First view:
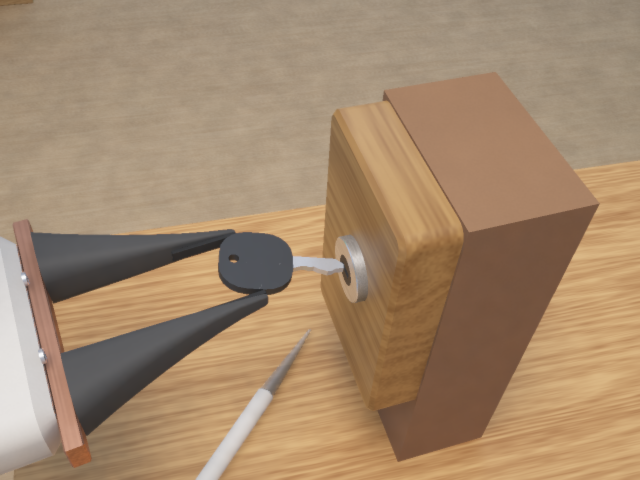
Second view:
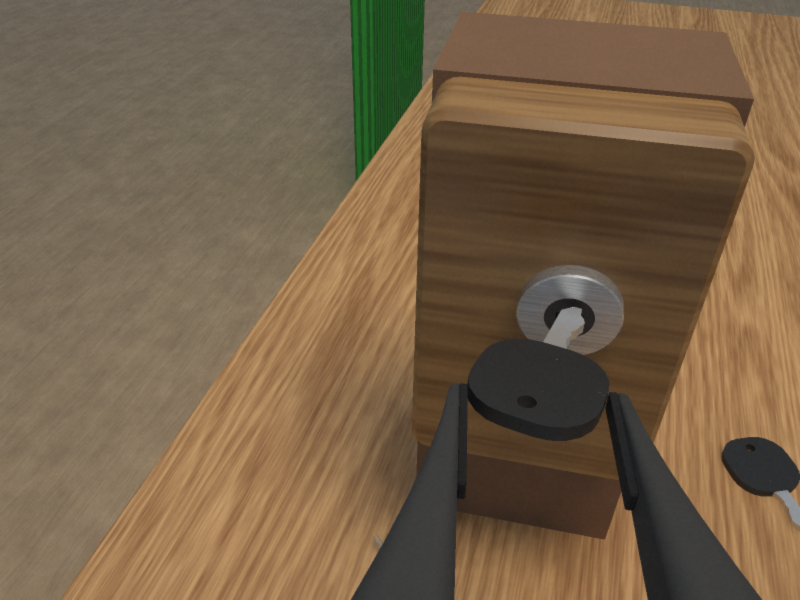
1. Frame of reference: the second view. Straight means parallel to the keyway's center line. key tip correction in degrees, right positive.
-13

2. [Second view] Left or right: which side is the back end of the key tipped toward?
Left

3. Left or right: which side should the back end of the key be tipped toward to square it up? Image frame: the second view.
Right

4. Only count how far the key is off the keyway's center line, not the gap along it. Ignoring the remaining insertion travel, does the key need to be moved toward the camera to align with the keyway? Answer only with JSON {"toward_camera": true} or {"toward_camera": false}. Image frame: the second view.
{"toward_camera": false}

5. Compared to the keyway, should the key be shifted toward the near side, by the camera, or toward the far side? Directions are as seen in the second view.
Toward the far side, 3.5 mm.

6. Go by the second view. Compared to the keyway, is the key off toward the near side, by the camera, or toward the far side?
Toward the near side, 3.5 mm.

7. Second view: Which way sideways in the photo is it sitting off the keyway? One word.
right

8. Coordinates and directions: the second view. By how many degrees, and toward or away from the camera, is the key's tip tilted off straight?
9 degrees, away from the camera.

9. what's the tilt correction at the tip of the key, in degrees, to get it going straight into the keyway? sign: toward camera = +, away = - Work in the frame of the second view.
+9°

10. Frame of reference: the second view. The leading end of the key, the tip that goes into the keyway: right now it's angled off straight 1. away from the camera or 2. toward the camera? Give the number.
1
